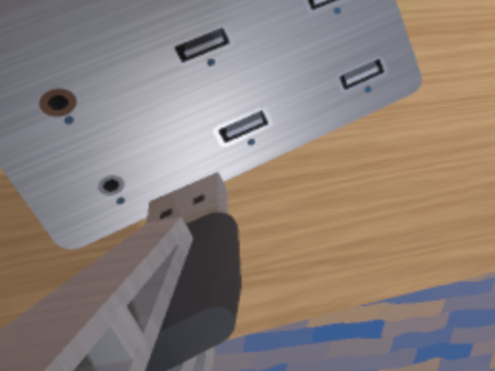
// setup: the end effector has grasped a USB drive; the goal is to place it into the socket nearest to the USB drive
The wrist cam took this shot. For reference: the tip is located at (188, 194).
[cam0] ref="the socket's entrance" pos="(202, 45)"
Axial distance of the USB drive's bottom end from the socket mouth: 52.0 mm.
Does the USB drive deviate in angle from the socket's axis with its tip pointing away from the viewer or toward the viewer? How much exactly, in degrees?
1° away
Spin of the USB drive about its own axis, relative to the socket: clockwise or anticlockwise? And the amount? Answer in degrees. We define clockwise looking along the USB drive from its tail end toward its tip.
3° clockwise
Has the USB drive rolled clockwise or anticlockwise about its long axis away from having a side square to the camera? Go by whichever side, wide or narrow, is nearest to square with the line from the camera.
Anticlockwise
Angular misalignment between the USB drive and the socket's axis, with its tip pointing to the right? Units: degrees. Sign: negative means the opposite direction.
-1
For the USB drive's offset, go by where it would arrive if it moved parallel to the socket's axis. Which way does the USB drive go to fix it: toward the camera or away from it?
Toward the camera, 5 mm.
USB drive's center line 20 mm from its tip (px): (183, 282)
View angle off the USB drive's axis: 37°
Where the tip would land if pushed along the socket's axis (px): (201, 62)
